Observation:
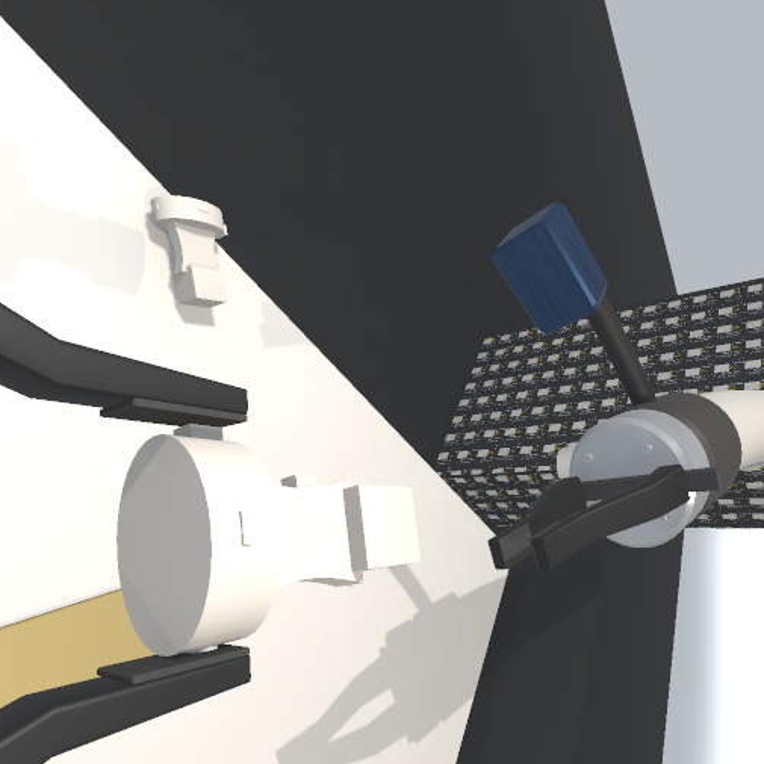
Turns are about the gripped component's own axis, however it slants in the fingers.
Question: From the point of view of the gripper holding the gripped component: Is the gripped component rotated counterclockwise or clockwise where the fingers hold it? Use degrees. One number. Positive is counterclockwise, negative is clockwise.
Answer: +7

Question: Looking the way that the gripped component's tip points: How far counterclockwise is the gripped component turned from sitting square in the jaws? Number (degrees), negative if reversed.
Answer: +7
